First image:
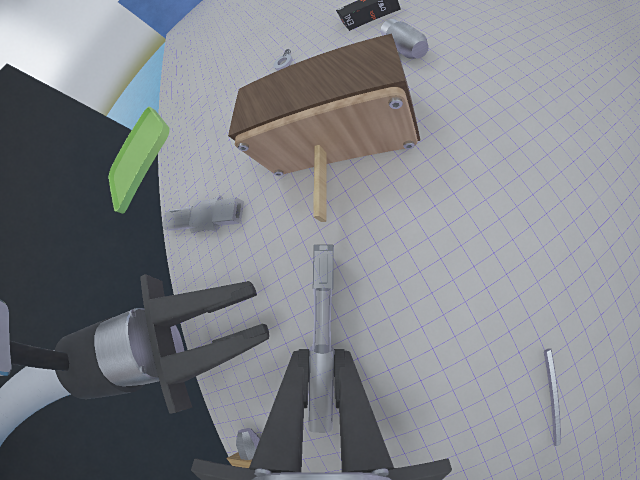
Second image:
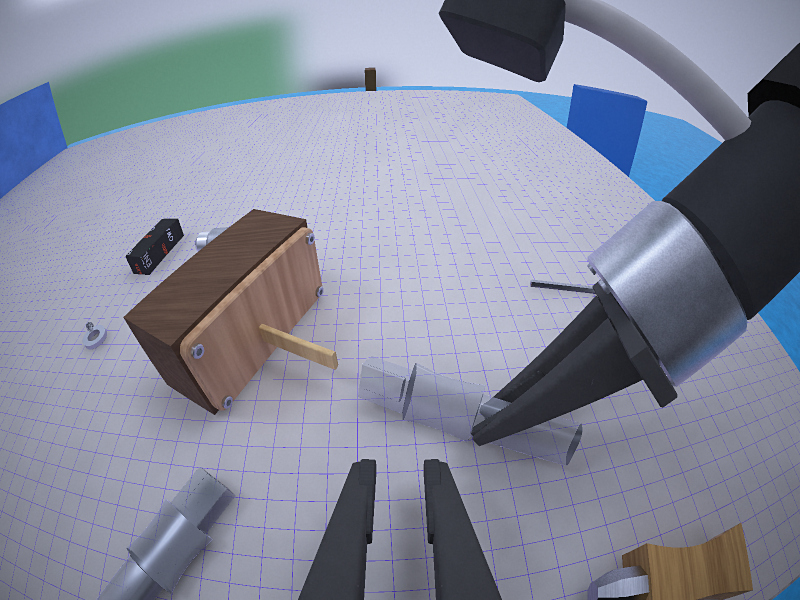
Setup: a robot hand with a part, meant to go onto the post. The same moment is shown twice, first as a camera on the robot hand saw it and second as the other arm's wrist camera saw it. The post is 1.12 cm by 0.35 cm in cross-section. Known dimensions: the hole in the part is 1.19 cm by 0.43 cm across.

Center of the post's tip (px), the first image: (320, 219)
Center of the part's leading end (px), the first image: (323, 247)
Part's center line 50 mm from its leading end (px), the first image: (321, 342)
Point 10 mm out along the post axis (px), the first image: (320, 237)
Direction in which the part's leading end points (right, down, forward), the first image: [0.02, -0.97, 0.25]
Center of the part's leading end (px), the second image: (364, 376)
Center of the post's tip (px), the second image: (335, 360)
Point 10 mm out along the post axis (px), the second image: (354, 367)
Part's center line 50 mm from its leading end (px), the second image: (469, 413)
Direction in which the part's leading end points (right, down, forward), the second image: [-0.91, -0.27, 0.31]
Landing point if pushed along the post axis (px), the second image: (336, 365)
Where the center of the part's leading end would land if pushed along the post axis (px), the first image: (323, 221)
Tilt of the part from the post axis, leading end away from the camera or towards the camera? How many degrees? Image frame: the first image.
0.0 degrees
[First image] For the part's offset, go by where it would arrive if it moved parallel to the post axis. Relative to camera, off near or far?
Far
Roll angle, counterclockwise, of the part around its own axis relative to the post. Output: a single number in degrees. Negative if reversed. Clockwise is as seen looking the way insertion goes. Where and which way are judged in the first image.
-25.4
